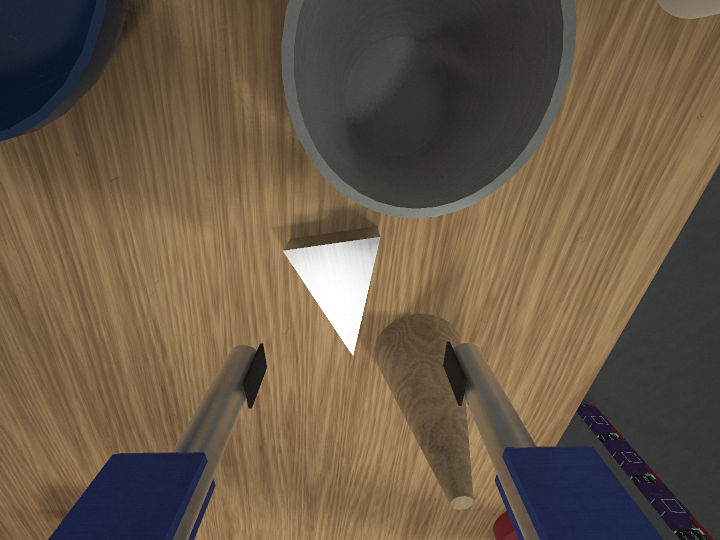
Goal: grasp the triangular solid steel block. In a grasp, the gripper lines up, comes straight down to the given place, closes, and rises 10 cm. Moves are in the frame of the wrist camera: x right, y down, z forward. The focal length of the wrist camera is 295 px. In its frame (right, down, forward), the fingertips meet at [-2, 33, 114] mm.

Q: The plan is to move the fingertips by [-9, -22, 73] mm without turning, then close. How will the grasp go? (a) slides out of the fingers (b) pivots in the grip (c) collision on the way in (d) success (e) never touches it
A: d

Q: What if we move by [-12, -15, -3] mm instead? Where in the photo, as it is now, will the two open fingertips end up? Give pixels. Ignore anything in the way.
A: [230, 317] and [414, 316]

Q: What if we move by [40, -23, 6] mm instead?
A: [369, 294] and [539, 293]

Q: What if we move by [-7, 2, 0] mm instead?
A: [248, 359] and [427, 357]

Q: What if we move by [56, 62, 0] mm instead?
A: [410, 516] and [588, 512]

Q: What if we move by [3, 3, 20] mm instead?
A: [285, 349] and [437, 348]

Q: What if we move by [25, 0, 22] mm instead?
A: [336, 341] and [485, 339]

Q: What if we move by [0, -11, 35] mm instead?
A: [287, 313] and [424, 312]

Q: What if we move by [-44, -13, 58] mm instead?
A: [221, 304] and [340, 303]
